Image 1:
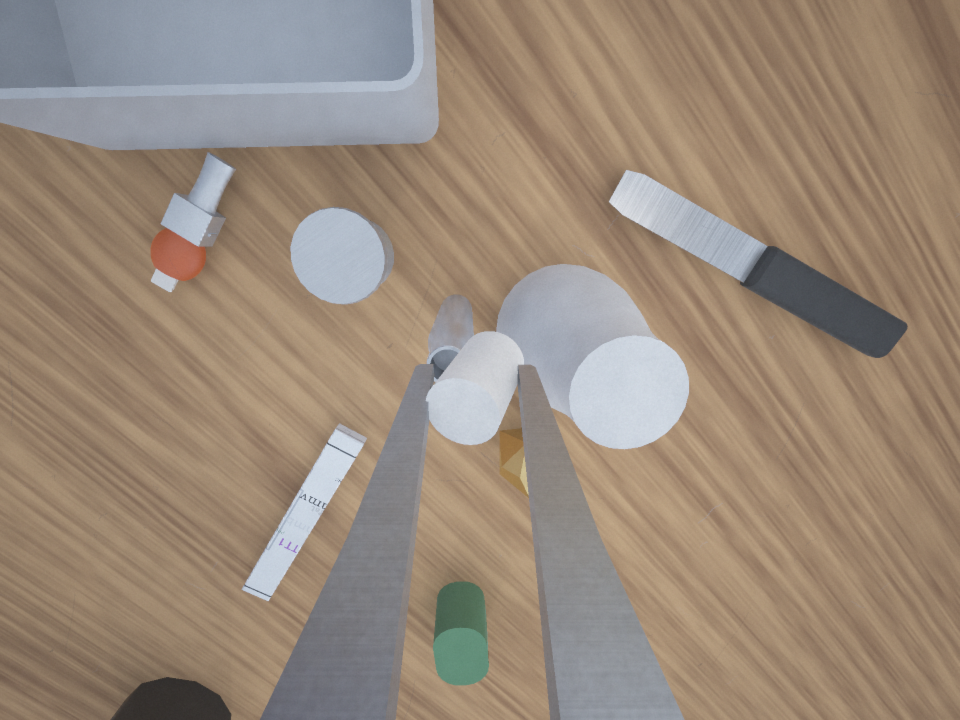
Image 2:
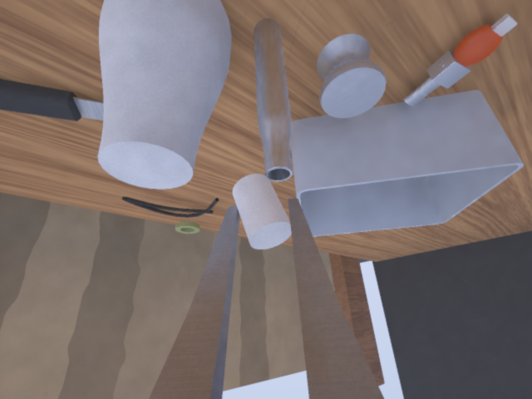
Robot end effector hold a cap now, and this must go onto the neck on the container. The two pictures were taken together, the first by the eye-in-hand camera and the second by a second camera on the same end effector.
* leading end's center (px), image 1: (493, 360)
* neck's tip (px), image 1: (447, 366)
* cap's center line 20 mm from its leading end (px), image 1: (468, 401)
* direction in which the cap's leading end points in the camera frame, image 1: [0.29, -0.44, 0.85]
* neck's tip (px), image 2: (278, 174)
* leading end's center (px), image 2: (251, 188)
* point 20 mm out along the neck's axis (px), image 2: (282, 221)
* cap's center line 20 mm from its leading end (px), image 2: (267, 226)
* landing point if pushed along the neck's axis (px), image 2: (251, 181)
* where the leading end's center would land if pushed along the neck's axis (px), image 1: (492, 356)
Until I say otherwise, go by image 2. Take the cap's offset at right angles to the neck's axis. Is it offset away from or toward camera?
Away
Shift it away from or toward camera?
Toward
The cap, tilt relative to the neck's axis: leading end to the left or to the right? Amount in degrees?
left, 17°
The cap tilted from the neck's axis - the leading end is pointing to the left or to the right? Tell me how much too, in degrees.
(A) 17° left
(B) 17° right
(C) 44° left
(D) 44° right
A
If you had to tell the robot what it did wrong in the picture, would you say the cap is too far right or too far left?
I'd say it's too far left.
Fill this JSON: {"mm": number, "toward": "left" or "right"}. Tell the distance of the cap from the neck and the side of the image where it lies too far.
{"mm": 11, "toward": "left"}
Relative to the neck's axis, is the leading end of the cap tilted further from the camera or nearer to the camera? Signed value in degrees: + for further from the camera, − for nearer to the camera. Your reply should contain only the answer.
+14
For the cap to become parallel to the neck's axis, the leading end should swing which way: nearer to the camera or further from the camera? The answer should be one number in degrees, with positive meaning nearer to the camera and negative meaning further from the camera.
+14
